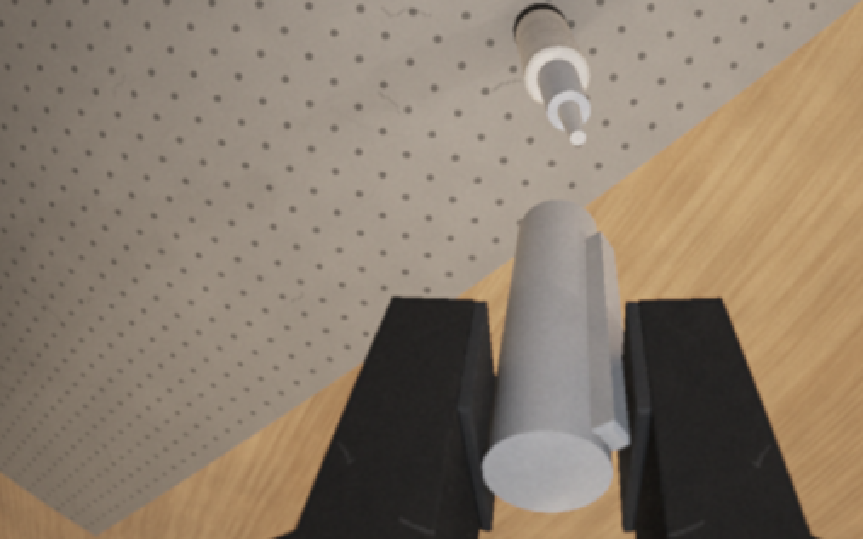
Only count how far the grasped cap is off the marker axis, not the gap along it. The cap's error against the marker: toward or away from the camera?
Away
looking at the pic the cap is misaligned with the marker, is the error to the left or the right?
to the left
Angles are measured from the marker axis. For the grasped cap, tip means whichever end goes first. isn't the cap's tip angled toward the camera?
no
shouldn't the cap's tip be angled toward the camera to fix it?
yes
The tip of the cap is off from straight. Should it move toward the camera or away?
toward
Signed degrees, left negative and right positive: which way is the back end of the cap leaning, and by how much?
-7°
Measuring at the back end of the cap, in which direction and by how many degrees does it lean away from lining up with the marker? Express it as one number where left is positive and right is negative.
+7°
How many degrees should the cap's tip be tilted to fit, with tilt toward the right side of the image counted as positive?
-7°
